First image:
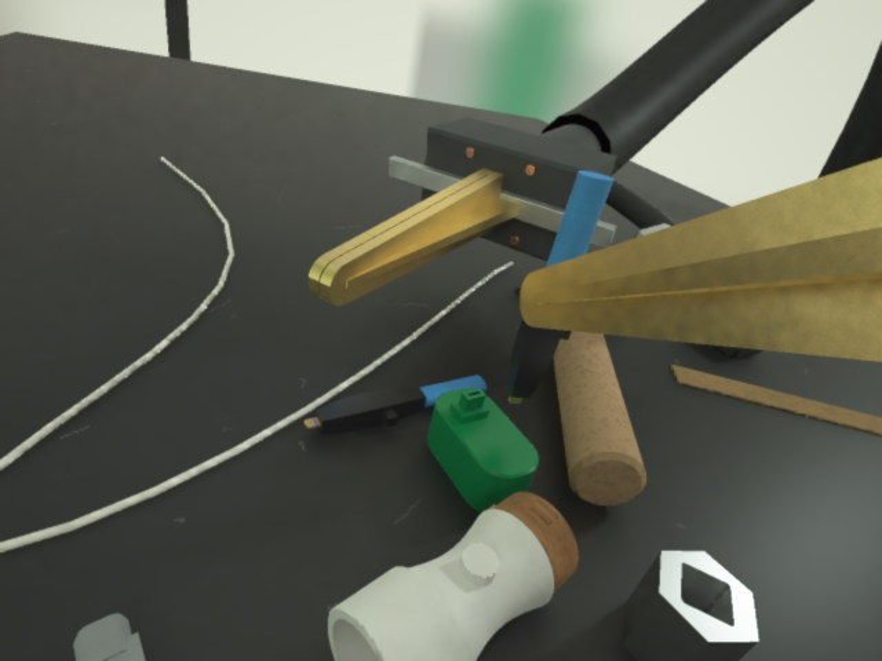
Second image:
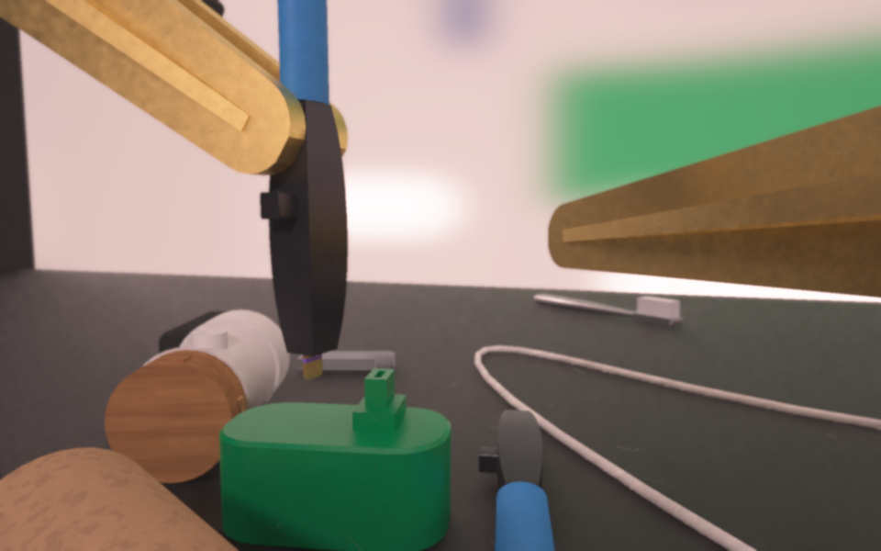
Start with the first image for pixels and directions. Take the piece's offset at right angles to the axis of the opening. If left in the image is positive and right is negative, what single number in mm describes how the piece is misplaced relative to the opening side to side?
-14.2 mm
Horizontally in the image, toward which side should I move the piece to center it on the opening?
The left.
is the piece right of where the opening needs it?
yes
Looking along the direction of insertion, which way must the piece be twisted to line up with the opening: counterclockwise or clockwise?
counterclockwise
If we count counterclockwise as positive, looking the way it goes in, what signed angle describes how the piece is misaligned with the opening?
-24°
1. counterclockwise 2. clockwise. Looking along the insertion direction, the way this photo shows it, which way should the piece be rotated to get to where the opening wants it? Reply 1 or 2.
1
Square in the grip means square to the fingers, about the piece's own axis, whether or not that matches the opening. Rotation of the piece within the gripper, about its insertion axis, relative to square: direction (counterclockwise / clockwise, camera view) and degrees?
clockwise, 10°
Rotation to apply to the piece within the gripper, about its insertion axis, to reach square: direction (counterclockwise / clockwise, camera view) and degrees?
counterclockwise, 10°
